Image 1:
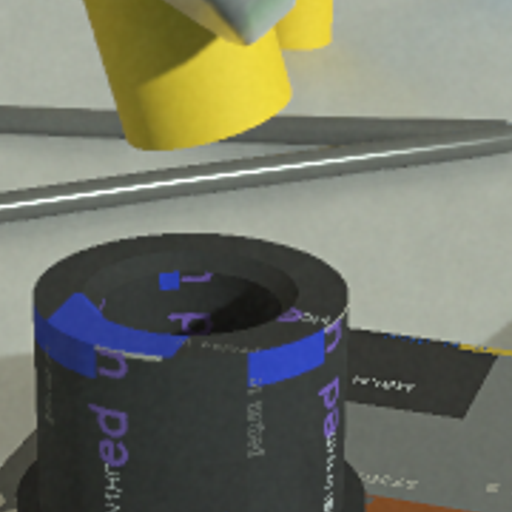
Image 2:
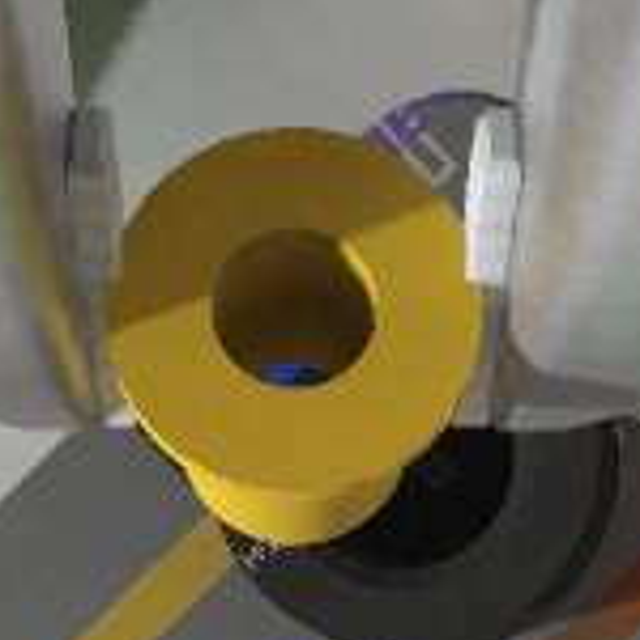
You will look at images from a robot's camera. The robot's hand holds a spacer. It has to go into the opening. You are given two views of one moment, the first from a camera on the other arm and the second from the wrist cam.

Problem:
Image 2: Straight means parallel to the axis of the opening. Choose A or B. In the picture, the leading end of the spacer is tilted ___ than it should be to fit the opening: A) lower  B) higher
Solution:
A

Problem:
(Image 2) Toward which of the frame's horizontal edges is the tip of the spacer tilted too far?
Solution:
Toward the bottom edge

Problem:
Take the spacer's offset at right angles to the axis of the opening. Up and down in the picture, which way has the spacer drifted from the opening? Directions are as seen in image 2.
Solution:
Up

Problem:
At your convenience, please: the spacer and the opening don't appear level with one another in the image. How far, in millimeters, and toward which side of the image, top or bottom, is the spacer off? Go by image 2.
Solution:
Toward the top, 0.8 mm

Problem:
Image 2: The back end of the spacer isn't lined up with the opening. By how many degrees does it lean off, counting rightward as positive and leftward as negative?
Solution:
+7°

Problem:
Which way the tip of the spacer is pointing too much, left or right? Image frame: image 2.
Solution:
It points too much to the left.

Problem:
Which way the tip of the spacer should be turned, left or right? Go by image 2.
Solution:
It should be turned to the right.

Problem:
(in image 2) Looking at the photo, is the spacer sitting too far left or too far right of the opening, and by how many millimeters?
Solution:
Too far left, 5.0 mm
